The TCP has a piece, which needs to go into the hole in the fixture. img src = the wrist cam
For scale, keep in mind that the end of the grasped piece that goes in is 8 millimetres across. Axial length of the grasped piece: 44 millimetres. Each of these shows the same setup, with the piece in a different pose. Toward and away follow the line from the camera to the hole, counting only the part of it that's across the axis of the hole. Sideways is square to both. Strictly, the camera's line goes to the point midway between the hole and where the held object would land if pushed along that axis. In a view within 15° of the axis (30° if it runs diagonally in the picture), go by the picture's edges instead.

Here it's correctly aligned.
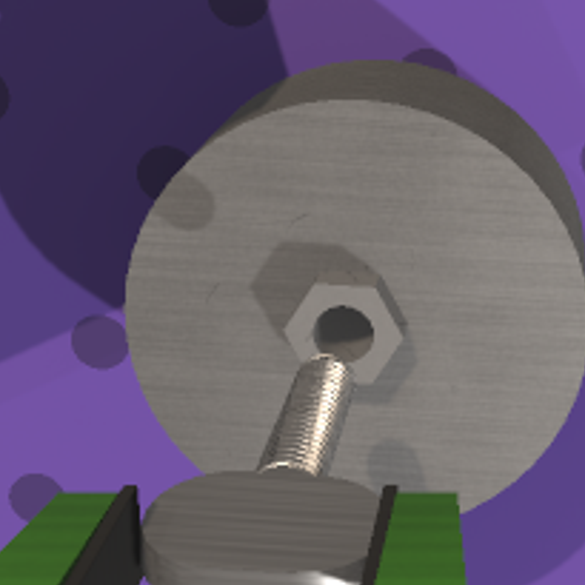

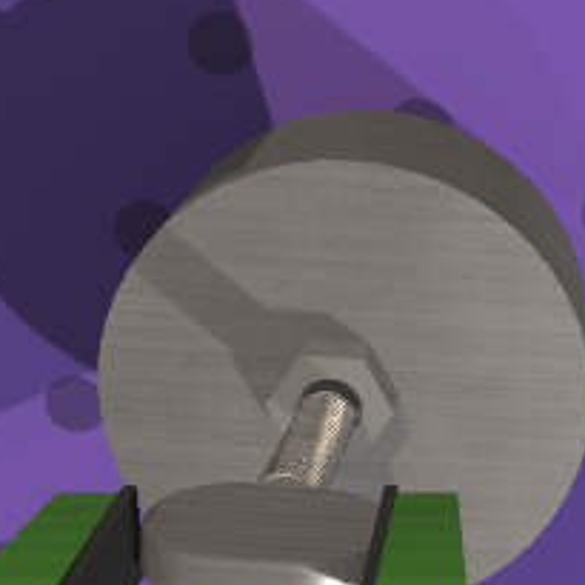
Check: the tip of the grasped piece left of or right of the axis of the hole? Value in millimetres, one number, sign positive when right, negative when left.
0.1
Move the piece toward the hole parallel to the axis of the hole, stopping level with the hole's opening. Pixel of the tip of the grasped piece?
(329, 410)

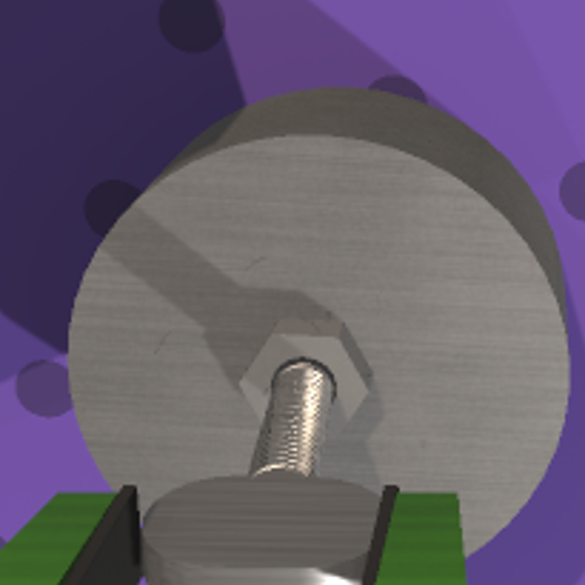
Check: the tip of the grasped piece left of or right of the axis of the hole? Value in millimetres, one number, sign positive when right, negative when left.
0.1
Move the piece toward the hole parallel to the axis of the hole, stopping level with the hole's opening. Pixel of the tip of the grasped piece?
(304, 388)

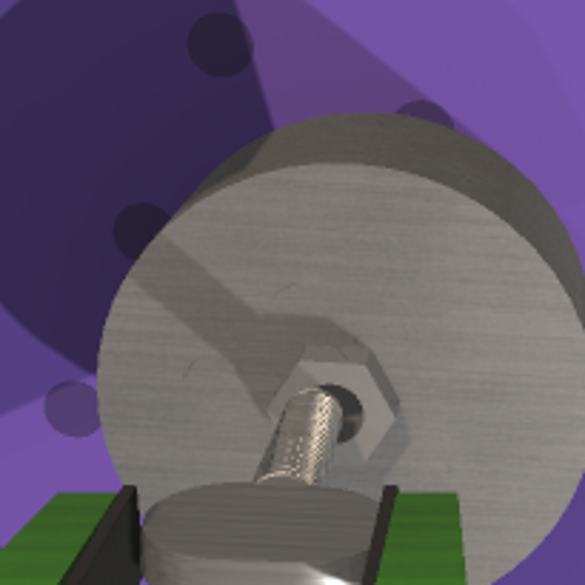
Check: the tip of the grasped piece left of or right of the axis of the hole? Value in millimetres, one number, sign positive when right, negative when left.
-2.1
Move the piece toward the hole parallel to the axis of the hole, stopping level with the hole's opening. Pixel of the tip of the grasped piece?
(314, 413)

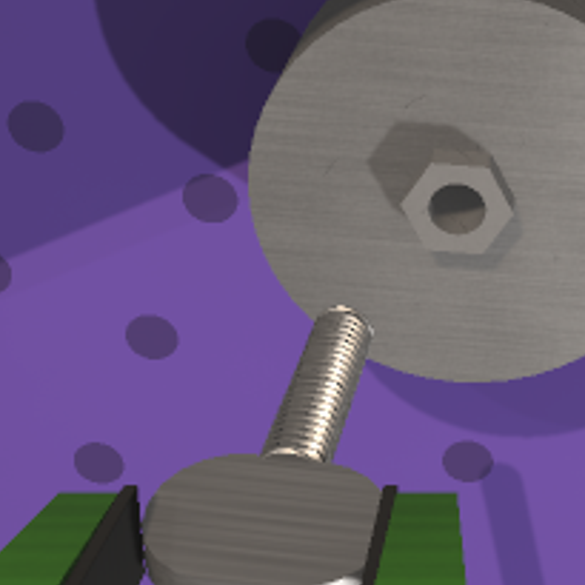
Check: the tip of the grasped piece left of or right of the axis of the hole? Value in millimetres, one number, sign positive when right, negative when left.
-11.6
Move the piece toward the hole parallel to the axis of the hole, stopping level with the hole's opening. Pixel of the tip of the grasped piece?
(376, 217)

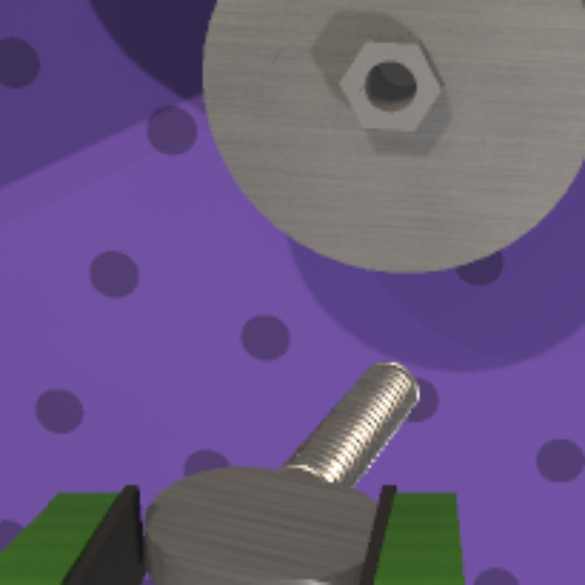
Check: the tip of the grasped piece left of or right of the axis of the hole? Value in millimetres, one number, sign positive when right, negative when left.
15.5
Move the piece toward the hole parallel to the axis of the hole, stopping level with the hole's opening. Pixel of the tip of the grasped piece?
(430, 245)

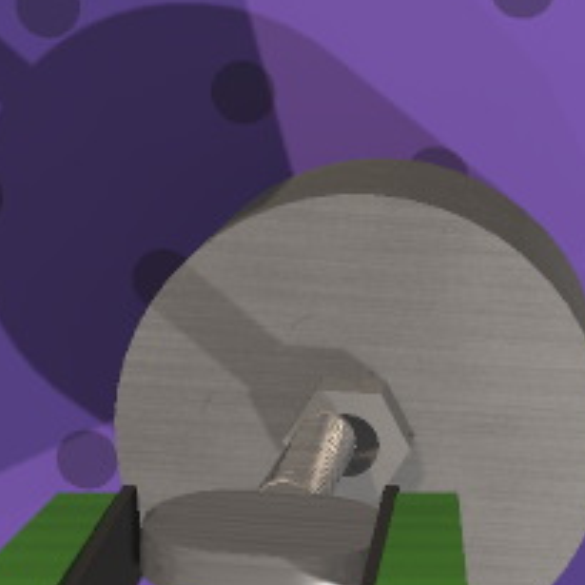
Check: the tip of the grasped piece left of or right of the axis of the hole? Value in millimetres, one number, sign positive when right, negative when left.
-2.7
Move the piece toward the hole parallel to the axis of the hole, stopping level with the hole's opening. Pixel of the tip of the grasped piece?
(329, 433)

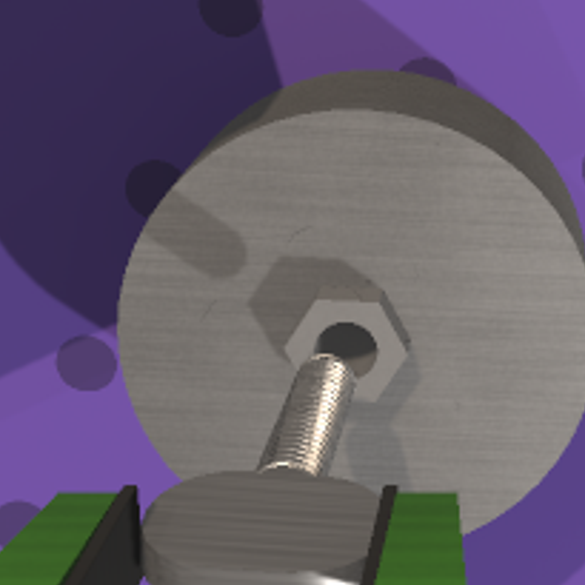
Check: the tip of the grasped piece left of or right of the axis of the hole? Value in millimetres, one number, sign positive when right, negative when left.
-1.4
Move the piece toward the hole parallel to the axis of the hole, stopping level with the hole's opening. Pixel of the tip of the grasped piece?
(335, 351)
